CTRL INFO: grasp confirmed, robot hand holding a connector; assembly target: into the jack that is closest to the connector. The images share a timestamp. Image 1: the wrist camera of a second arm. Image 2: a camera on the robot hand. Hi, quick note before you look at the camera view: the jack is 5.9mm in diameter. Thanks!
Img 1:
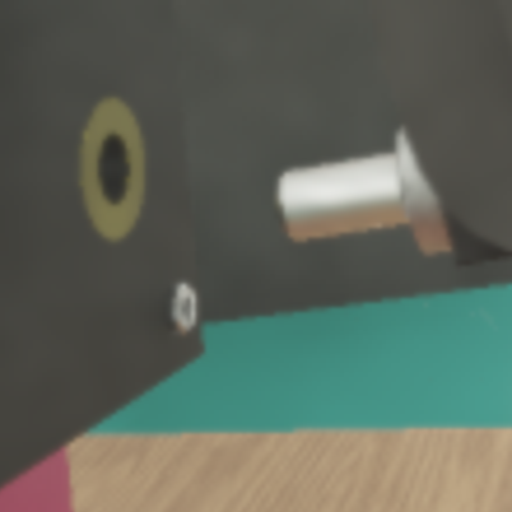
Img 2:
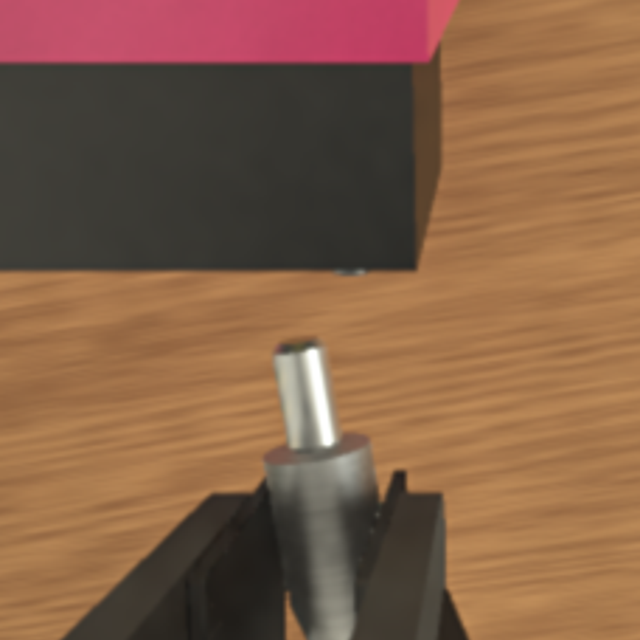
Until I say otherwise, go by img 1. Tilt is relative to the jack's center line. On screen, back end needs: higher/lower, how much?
Lower, 8°

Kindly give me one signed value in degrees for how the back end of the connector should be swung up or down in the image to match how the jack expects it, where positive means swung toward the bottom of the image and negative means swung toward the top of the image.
+8°
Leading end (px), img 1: (281, 207)
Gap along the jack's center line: 14.1 mm
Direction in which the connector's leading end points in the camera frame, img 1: [-0.95, 0.17, 0.25]
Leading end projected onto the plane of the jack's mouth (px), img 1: (122, 210)

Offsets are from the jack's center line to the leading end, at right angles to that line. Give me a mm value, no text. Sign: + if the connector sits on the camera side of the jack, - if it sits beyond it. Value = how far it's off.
-1.5
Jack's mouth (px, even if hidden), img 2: (274, 204)

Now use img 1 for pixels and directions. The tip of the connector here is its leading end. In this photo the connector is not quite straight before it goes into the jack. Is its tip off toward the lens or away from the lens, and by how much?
Toward the lens, 7°

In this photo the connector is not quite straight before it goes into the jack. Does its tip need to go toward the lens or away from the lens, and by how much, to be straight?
Away from the lens, 7°
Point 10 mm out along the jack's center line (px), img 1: (226, 166)
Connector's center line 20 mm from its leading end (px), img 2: (331, 534)
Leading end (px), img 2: (297, 339)
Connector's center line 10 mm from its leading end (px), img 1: (403, 187)
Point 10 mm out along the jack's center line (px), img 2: (280, 309)
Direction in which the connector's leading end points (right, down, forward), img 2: [-0.14, -0.97, -0.20]
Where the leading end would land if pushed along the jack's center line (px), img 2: (290, 196)
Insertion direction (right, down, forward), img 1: [-0.93, 0.04, 0.37]
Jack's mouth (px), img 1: (113, 168)
